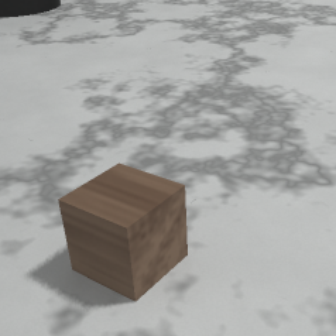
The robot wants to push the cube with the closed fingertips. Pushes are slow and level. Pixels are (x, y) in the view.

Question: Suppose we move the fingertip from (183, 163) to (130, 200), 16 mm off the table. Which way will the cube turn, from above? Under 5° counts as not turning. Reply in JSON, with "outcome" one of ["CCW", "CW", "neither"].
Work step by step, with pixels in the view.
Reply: In the view, it goes mostly left.
The center of mass is at (126, 228). Projected to the push's height, it's at (126, 222).
The push's line passes above the center of mass.
Pushing left, above the center of mass, turns it counterclockwise.
Answer: {"outcome": "CCW"}
